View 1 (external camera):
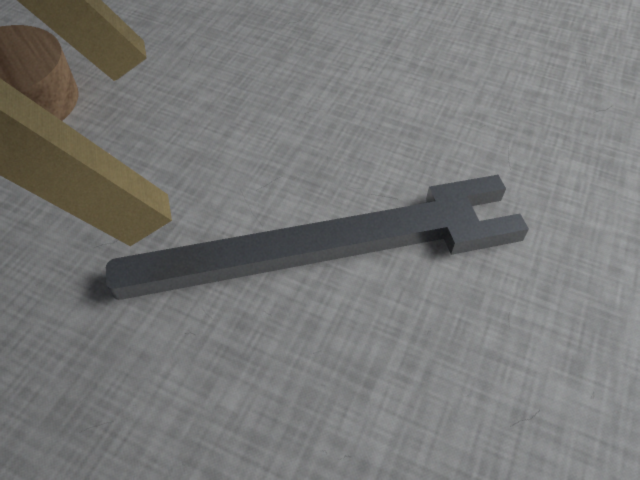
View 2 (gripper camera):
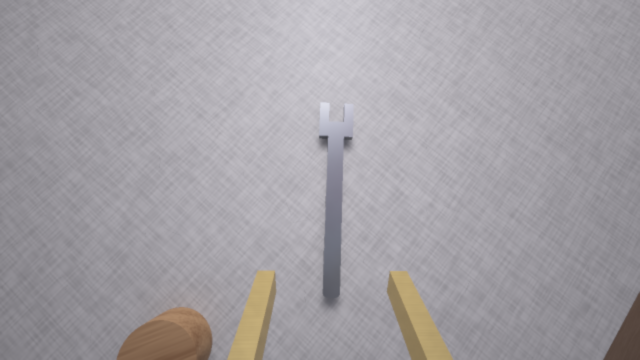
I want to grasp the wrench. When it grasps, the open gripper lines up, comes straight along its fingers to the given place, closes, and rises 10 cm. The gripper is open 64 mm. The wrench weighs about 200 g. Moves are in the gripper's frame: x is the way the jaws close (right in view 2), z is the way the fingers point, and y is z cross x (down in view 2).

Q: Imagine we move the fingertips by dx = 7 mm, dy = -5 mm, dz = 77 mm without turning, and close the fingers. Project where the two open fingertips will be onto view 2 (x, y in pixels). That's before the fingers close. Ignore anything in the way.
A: (298, 210) and (370, 210)

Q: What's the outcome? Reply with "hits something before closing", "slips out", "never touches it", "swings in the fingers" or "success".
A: success
